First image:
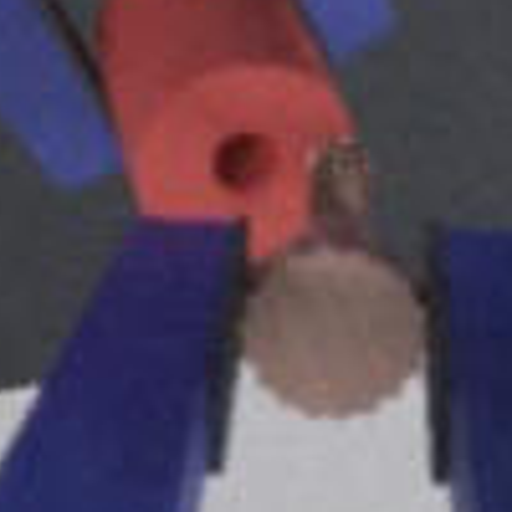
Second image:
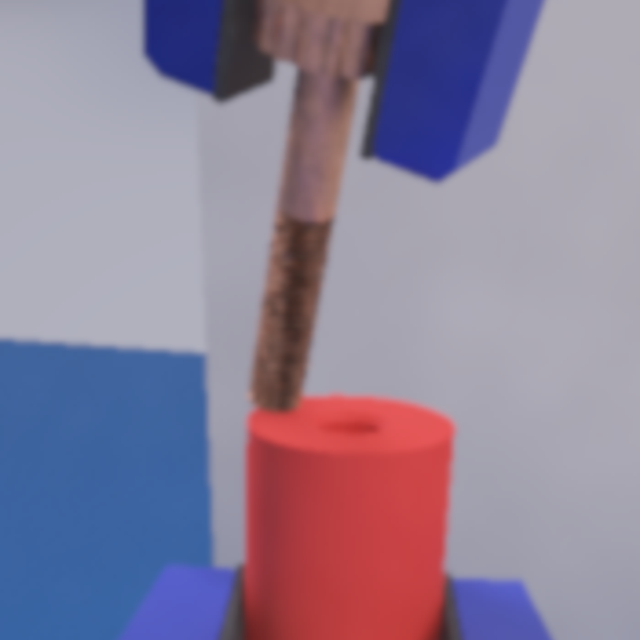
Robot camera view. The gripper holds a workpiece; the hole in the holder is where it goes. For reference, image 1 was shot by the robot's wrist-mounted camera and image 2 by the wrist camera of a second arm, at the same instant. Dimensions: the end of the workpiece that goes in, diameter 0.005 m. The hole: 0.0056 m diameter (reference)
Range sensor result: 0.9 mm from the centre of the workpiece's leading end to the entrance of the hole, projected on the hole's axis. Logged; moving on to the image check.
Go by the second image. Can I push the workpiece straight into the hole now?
No. Swing the workpiece's rear end 8° to the left and 17° further from the camera, pivoting on its tip. Move the workpiece 6.7 mm to the right and 3.3 mm nearer to the camera. Then guide it straight in.

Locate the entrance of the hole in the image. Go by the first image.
(247, 166)

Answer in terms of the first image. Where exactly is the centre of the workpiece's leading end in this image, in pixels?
(340, 163)

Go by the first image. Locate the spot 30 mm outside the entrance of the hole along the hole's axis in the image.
(332, 386)

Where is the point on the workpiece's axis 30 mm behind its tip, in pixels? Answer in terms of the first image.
(334, 308)

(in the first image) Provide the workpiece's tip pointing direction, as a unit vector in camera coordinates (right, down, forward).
[0.02, -0.36, 0.93]

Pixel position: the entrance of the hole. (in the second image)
(350, 422)

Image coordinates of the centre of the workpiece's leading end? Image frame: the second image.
(274, 400)

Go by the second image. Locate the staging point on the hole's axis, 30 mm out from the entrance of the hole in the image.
(366, 48)

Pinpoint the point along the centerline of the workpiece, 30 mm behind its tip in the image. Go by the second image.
(331, 58)

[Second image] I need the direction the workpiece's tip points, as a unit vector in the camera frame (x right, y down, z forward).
[-0.17, 0.74, 0.65]

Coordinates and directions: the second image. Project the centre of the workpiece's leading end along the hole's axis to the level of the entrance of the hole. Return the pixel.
(274, 409)

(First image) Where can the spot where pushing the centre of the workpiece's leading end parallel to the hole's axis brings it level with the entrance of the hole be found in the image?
(337, 158)

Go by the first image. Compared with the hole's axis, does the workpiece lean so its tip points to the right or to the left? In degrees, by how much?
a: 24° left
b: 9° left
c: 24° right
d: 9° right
d

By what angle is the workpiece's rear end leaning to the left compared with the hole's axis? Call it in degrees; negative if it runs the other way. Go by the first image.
9
